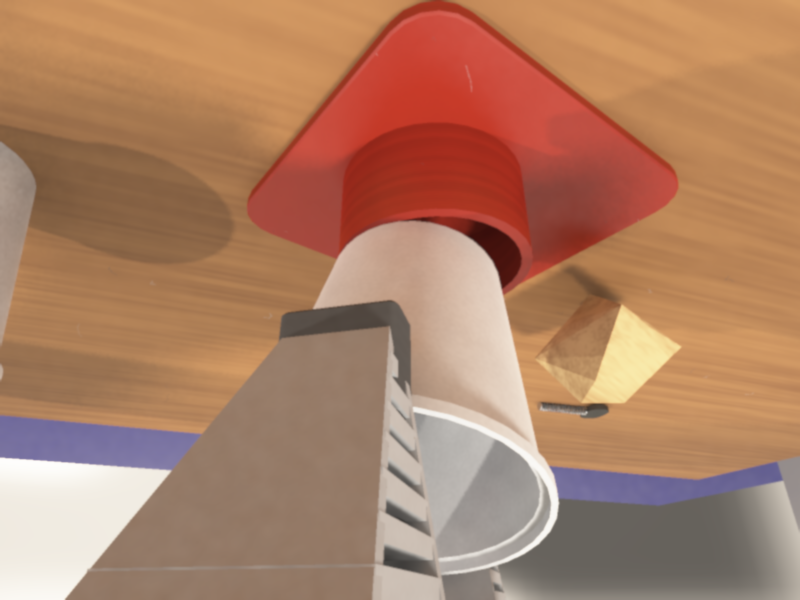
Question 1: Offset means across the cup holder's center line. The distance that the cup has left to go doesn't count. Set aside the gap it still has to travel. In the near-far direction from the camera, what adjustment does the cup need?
Move it farther from the camera.

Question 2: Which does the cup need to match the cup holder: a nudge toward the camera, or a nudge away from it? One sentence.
It needs a nudge away from the camera.

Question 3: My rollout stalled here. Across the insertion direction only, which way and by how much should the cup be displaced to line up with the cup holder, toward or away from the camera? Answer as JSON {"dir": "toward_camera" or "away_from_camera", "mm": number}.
{"dir": "away_from_camera", "mm": 1}

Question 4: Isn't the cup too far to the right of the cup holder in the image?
No

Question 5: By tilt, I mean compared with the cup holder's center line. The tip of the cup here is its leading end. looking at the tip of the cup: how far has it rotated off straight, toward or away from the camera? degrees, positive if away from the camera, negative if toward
+20°

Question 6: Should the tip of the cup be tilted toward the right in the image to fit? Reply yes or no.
no

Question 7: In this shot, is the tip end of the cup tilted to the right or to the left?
It's tilted to the right.

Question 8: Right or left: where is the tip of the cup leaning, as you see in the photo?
right
